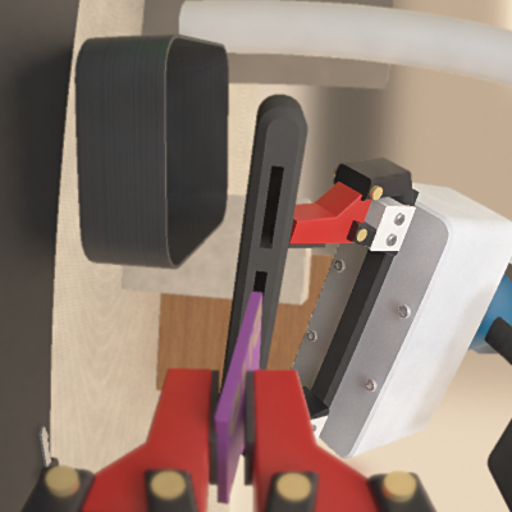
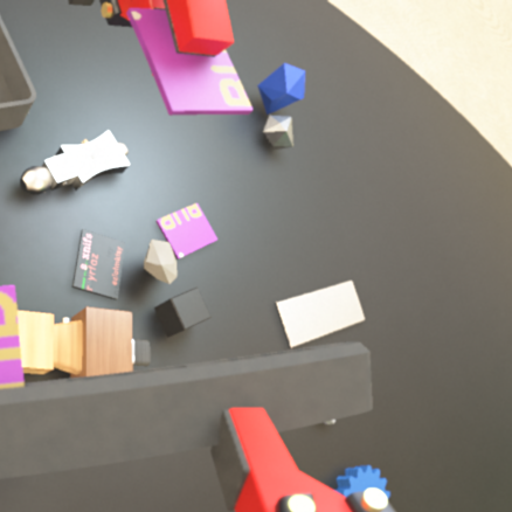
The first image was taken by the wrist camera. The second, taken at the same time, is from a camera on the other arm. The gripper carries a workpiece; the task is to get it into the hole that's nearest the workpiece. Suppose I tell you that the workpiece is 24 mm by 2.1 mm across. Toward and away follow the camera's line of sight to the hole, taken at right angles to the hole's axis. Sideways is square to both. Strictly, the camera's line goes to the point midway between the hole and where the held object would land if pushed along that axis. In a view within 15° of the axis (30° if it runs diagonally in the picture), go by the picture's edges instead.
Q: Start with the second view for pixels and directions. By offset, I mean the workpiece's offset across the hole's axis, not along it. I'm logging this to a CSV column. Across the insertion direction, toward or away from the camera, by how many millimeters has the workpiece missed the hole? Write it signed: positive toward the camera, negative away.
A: -3
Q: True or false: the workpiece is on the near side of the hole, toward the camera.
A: False
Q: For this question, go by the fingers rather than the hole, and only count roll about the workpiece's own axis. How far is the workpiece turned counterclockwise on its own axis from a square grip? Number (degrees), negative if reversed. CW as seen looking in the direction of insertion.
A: 1
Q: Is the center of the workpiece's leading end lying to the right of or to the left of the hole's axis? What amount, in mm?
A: left, 5 mm
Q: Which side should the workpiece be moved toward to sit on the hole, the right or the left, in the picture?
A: right
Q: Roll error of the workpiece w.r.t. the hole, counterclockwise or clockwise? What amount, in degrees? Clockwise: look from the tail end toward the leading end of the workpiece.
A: counterclockwise, 5 deg
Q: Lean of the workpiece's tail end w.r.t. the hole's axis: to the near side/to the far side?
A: far side
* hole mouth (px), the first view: (271, 208)
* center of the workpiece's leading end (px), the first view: (255, 338)
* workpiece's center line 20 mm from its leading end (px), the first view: (236, 412)
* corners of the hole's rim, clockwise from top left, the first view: (271, 165), (284, 167), (271, 248), (259, 247)
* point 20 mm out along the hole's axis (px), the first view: (275, 242)
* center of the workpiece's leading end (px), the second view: (213, 112)
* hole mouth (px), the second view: (267, 354)
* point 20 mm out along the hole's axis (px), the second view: (258, 264)
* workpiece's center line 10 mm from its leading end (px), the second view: (198, 78)
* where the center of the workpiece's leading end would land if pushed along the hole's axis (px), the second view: (245, 355)
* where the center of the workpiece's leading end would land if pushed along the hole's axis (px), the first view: (251, 214)
